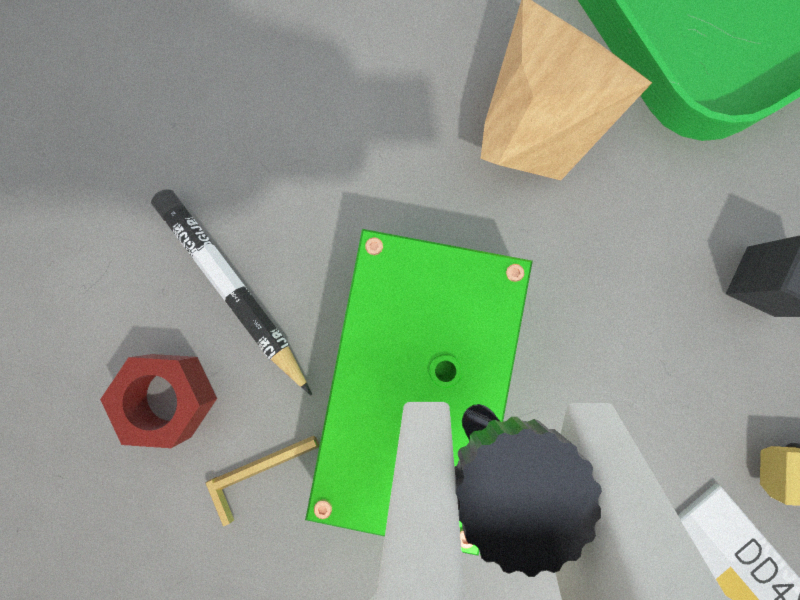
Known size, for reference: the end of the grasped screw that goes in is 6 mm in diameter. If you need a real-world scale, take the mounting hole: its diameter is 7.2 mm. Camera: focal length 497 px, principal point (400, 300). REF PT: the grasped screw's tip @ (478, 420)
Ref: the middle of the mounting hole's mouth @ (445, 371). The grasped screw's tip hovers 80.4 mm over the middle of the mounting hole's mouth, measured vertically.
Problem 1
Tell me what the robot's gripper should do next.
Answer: It's lined up and straight, so guide it straight in.

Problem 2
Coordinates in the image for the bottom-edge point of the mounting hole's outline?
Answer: (445, 382)

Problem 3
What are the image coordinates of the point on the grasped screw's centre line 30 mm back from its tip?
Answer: (514, 478)

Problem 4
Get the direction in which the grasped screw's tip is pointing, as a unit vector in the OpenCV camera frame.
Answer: [0.02, 0.03, 1.00]

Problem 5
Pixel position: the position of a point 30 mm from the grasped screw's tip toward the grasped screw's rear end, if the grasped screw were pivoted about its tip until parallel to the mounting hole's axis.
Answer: (514, 475)

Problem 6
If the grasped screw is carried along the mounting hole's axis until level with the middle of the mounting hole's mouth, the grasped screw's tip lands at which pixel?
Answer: (446, 371)

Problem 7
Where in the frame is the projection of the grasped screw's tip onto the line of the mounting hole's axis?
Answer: (477, 420)
